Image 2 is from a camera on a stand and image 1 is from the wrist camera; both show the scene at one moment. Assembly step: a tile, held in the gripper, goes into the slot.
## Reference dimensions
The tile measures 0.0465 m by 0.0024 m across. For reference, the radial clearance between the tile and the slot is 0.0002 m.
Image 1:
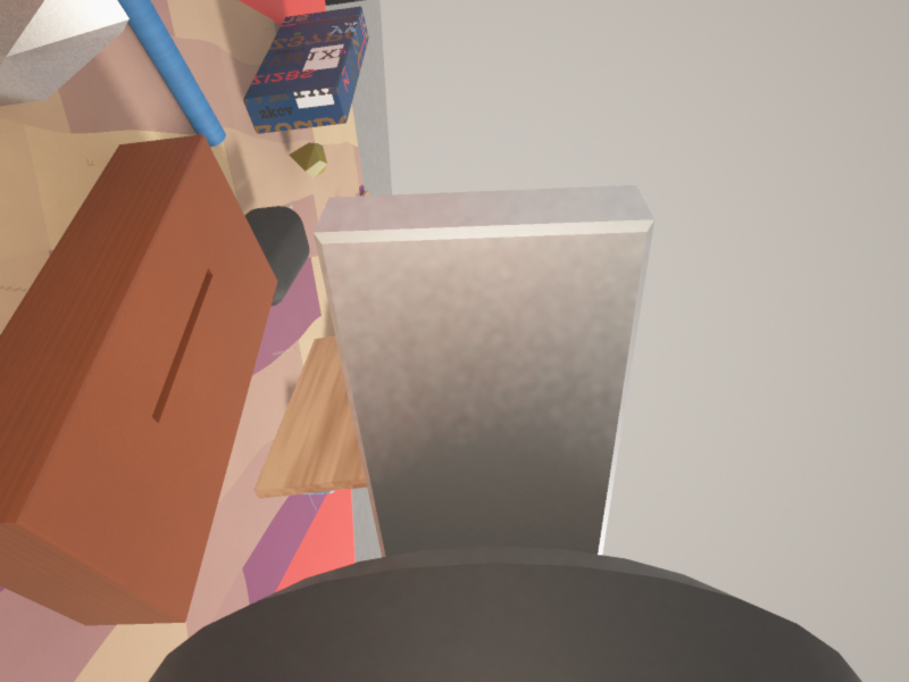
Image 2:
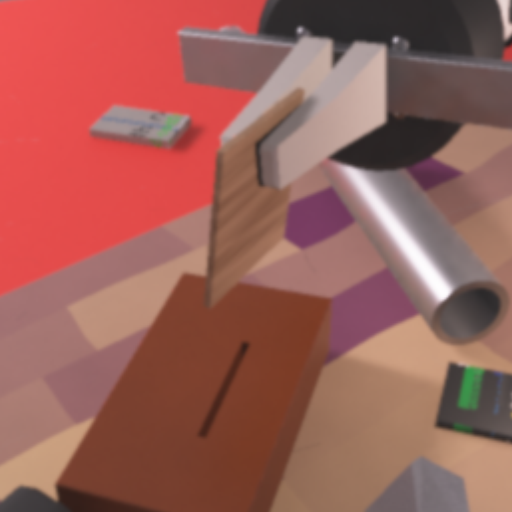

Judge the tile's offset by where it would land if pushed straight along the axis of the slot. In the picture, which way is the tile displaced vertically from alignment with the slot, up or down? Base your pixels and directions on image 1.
Down
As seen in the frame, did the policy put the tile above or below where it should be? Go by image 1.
Below
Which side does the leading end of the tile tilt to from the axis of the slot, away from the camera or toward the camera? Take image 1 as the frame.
away
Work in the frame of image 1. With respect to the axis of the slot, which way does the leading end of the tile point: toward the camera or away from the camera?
away
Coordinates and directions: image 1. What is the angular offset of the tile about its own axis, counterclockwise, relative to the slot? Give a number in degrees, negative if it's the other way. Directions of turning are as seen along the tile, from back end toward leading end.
-14
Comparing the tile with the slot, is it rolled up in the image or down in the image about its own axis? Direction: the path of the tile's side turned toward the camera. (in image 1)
up
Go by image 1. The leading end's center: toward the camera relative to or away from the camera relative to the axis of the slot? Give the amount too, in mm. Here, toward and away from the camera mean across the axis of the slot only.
14.3 mm toward
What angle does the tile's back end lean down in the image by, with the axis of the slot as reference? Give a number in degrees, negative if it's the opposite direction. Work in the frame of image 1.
-4
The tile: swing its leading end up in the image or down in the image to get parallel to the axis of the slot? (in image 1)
up
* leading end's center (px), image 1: (289, 408)
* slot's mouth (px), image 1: (185, 338)
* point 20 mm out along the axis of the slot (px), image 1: (263, 331)
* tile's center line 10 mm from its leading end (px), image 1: (333, 402)
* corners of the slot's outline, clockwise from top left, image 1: (208, 267), (212, 275), (158, 423), (151, 416)
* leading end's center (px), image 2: (245, 270)
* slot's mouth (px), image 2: (225, 387)
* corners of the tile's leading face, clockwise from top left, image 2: (203, 306), (277, 235), (283, 238), (210, 309)
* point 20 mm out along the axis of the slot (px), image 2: (223, 339)
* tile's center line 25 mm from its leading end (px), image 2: (252, 206)
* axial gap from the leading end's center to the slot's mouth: 30.9 mm
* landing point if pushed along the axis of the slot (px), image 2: (246, 343)
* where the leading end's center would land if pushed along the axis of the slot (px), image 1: (155, 417)
